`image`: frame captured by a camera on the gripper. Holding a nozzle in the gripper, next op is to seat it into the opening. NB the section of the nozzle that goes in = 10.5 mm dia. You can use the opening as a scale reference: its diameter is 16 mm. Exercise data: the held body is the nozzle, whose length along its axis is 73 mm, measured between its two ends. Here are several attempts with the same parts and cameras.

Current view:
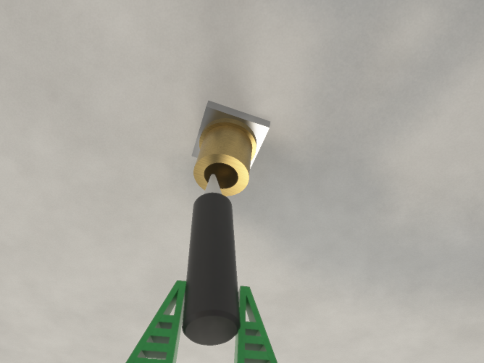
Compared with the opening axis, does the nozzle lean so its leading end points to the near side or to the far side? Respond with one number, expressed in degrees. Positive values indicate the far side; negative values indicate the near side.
9
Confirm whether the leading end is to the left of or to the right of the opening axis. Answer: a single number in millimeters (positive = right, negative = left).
-4
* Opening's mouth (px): (221,176)
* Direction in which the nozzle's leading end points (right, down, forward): [-0.06, -0.52, 0.85]

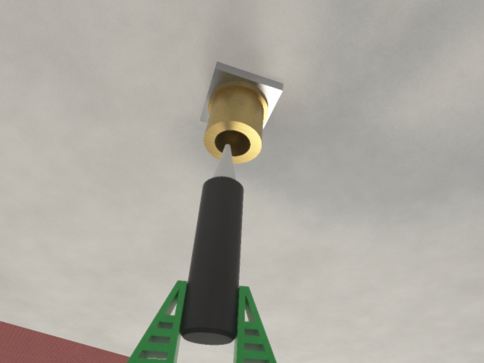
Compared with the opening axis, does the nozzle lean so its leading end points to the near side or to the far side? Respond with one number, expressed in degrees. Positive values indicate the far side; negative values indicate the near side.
-1
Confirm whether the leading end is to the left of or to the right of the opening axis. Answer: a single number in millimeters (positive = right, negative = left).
-2
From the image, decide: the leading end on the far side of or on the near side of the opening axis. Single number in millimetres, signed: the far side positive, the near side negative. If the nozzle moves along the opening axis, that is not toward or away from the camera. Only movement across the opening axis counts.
-3
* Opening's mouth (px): (232,143)
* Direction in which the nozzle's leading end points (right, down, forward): [0.05, -0.75, 0.66]

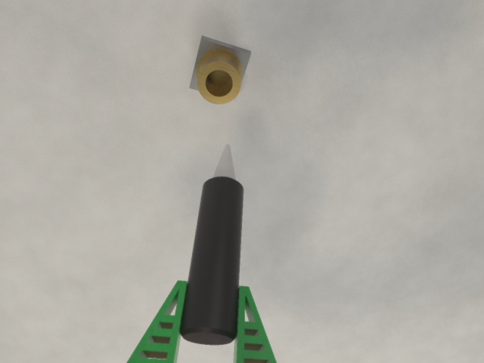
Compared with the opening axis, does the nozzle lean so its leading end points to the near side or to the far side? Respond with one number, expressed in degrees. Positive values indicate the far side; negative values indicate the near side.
-18
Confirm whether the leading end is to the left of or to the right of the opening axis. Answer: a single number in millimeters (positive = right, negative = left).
4
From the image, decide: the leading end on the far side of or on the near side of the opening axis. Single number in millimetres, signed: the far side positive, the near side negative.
7
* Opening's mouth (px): (219,83)
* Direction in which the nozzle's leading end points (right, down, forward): [0.05, -0.75, 0.66]

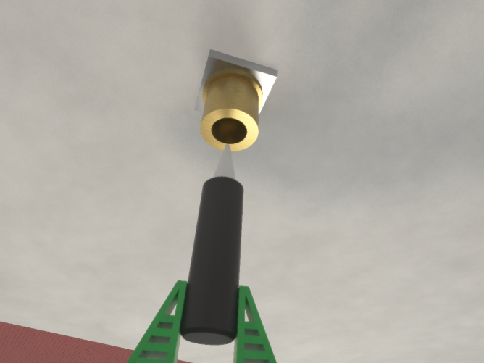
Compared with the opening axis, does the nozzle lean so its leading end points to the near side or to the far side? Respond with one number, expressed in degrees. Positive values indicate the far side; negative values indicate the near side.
0
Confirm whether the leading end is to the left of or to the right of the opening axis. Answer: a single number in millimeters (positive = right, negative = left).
0
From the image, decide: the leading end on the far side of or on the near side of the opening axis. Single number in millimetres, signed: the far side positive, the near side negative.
0
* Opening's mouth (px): (229,131)
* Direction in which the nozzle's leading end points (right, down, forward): [0.05, -0.75, 0.66]
